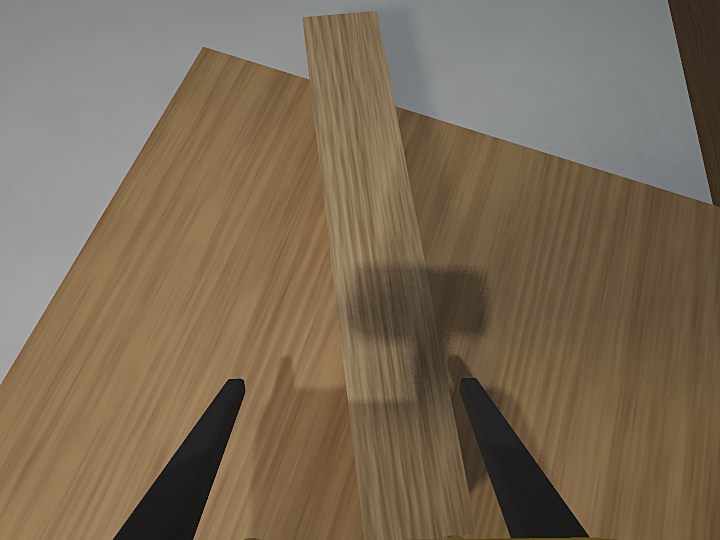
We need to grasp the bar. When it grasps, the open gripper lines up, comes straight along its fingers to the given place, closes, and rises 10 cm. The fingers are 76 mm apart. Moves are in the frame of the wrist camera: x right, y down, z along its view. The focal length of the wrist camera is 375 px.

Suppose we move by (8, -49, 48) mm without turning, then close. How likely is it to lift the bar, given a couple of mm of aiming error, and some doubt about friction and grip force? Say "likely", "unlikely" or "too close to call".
too close to call
